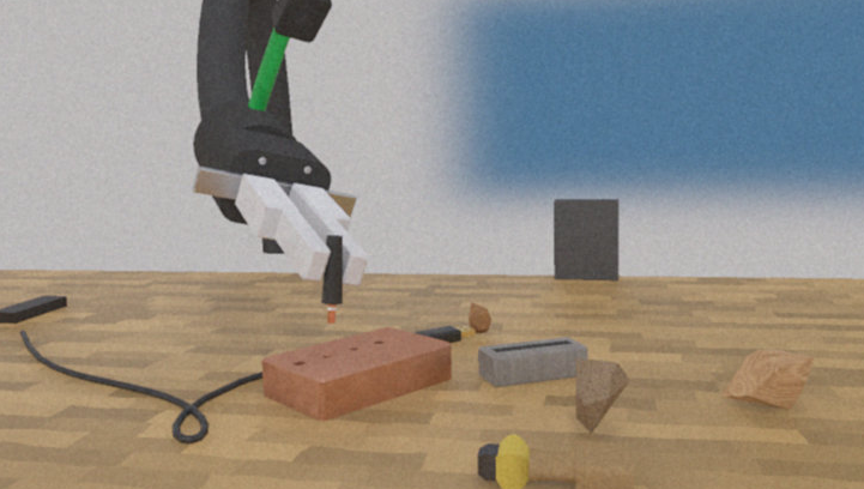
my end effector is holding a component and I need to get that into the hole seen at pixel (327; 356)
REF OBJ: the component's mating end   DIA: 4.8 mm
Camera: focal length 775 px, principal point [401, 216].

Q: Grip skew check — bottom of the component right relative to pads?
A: Yes

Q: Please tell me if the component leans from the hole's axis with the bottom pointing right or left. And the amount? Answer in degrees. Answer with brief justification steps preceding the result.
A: Bottom at [331, 322]
50 mm back along its center line: [334, 237]
If it were straight, that would be at [327, 237]
The difference has a component of 7.1 px right
At about 1.74 px/mm, that's 7.1 / 1.74 = 4.1 mm
Its rear end leans asin(4.1 / 50) = 5° that way, so its bottom points left
So: Left, 5°
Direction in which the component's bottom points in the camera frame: [-0.05, 1.00, 0.07]
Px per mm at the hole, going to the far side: 0.5
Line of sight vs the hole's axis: 74°
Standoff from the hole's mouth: 9.9 mm
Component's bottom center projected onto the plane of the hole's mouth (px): [331, 339]
